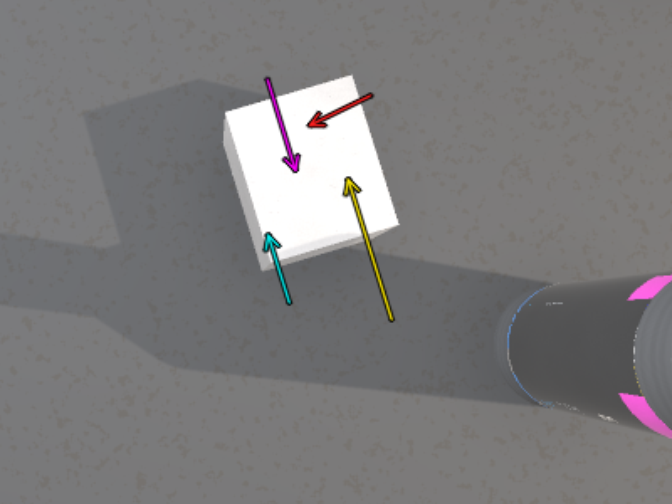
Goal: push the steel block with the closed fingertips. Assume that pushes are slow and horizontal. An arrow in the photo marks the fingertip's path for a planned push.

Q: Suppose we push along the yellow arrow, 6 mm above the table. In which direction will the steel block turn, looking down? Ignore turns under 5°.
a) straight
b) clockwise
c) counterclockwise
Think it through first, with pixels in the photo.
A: The push goes from (391, 319) to (348, 179).
In the photo, it goes mostly up.
The center of mass is at (303, 180). Projected to the push's height, it's at (298, 188).
The push's line passes right of the center of mass.
Pushing up, right of the center of mass, turns it counterclockwise.
Answer: c
